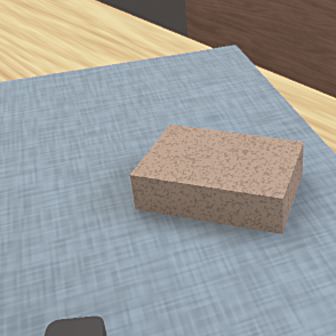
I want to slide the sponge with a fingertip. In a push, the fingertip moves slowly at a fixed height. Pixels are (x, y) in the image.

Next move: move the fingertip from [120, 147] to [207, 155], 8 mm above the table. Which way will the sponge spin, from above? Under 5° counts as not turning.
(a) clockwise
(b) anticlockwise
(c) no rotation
a
